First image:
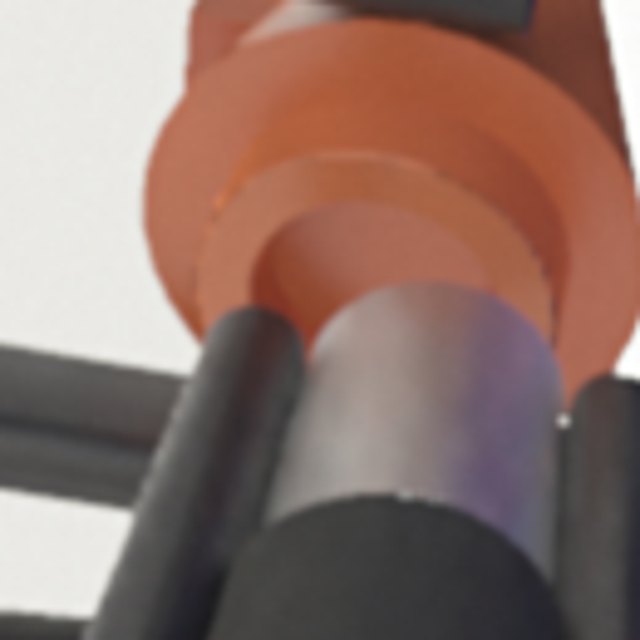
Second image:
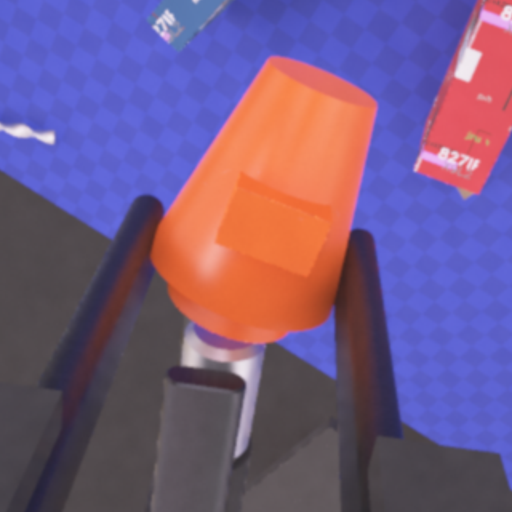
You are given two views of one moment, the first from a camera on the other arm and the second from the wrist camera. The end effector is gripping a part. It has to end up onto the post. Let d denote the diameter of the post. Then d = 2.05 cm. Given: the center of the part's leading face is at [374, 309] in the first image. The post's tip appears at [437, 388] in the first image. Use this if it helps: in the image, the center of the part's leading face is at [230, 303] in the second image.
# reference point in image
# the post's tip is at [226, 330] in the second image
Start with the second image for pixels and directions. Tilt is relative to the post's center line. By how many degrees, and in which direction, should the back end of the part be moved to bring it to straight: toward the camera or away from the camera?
4°, toward the camera
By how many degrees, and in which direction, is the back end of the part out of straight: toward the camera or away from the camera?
4°, away from the camera
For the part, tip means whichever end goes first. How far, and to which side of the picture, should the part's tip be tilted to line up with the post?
13° to the right
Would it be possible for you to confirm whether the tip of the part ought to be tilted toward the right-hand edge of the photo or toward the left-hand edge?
It ought to be tilted toward the right-hand edge.
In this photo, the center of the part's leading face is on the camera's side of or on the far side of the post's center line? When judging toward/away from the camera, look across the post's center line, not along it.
camera's side
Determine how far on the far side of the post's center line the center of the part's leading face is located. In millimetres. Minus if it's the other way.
-6.3
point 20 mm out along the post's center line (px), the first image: [456, 284]
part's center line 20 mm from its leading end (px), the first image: [419, 178]
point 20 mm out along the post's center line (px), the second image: [236, 261]
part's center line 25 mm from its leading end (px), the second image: [268, 212]
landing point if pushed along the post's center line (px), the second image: [223, 345]
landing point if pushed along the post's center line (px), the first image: [357, 374]
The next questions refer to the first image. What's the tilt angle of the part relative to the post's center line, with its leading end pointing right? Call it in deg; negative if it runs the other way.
-3
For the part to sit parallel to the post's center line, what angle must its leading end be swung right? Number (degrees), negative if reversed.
3
